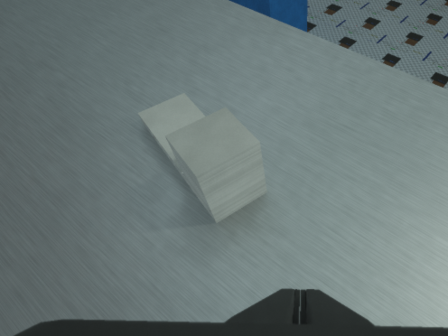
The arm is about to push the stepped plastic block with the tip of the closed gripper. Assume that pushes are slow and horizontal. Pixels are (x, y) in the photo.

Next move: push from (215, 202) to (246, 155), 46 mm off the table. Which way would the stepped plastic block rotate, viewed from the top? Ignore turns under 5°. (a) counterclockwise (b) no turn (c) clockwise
a
